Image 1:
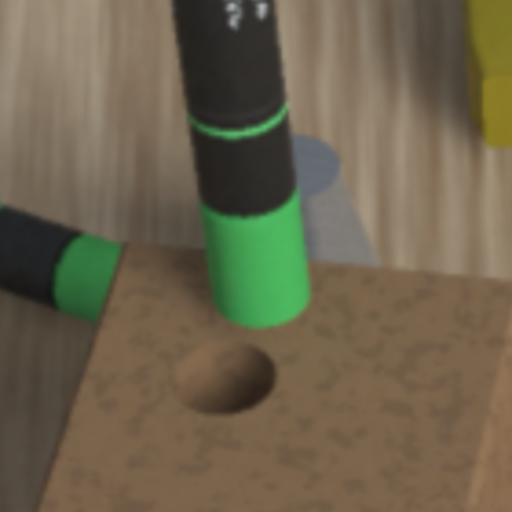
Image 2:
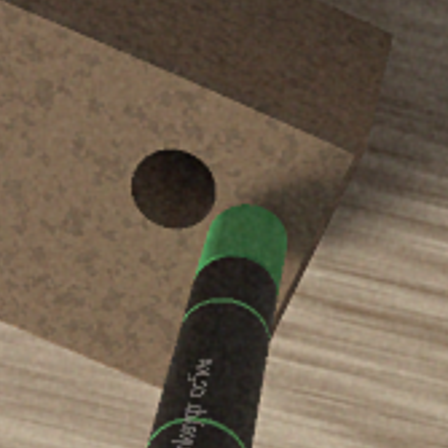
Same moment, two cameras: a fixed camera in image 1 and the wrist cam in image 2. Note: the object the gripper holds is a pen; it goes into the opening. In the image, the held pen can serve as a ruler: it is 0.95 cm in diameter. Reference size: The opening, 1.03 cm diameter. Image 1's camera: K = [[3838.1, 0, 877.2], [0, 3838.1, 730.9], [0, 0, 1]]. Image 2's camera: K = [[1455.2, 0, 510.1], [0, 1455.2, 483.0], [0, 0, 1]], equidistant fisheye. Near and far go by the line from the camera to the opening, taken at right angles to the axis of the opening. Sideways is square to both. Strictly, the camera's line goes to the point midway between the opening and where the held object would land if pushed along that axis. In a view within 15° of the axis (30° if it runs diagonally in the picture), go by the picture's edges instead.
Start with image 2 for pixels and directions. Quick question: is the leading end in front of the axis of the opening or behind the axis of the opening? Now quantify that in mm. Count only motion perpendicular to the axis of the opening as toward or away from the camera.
Behind, 1.9 mm

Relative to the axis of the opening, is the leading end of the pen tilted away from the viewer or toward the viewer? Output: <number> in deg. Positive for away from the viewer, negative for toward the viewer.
1

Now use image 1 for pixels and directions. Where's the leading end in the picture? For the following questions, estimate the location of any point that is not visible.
[262, 302]

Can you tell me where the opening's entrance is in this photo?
[223, 377]

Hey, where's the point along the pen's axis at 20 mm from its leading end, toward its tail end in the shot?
[241, 143]

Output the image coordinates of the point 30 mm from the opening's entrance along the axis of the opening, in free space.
[192, 144]

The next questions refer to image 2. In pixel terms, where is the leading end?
[248, 237]

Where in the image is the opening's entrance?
[173, 189]

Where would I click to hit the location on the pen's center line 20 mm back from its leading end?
[229, 318]

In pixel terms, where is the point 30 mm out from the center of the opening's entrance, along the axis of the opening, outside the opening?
[114, 310]

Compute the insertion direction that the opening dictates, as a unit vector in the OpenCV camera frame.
[0.00, -0.57, 0.82]

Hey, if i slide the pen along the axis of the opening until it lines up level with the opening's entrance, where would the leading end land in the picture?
[248, 236]

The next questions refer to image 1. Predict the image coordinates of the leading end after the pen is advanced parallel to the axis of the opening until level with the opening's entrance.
[262, 305]

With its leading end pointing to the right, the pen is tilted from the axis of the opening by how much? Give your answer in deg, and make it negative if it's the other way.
1

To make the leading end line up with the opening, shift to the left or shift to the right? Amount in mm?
Left, 4.7 mm

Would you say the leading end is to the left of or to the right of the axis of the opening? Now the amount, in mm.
Right, 4.7 mm
